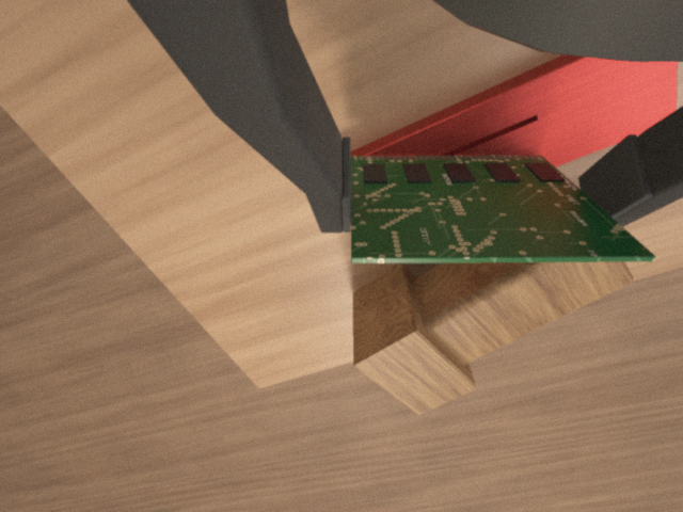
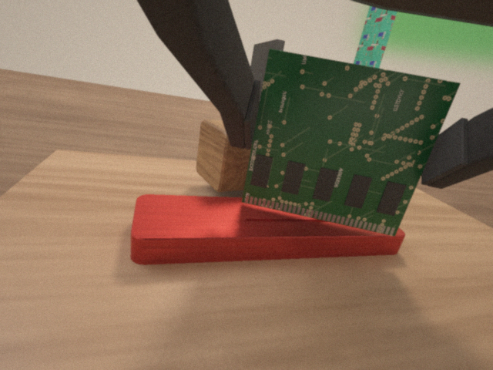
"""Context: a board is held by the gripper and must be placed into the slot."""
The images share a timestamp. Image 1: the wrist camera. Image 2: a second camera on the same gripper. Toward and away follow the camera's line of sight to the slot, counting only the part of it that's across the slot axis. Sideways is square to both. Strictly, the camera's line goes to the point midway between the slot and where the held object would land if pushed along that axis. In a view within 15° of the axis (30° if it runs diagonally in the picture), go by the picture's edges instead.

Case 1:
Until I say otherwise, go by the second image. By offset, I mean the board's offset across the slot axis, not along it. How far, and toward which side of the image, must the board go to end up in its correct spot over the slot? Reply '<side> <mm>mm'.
right 1.3mm

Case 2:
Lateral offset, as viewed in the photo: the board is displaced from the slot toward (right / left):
Left

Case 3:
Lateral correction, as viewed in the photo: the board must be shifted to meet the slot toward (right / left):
Right

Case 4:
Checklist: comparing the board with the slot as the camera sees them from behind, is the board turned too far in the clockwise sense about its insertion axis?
Yes

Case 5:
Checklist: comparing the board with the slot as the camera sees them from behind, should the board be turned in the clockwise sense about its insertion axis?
No

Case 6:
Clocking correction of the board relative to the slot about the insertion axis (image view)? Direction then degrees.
CCW 24.7 deg

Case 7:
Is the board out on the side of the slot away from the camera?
No
